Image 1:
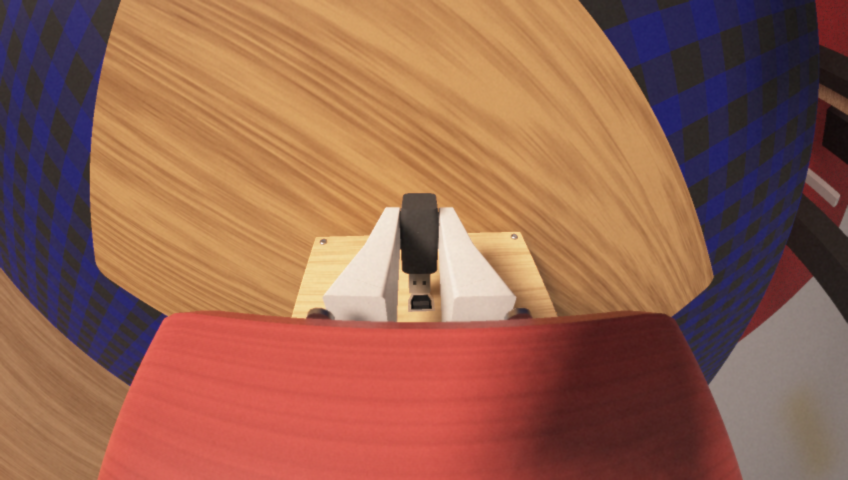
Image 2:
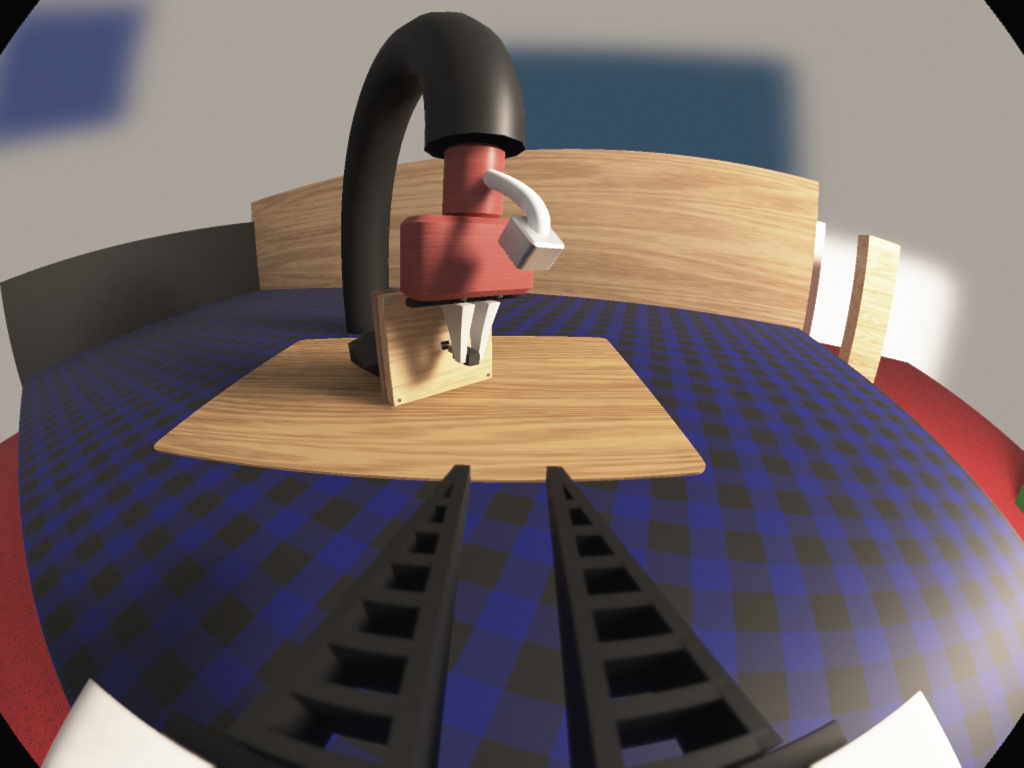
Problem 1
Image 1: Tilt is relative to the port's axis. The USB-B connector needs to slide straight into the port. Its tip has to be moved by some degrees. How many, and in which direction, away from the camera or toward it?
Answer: 2 degrees, away from the camera.

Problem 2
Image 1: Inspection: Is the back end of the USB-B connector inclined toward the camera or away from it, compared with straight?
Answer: The back end is inclined 2° away from the camera.
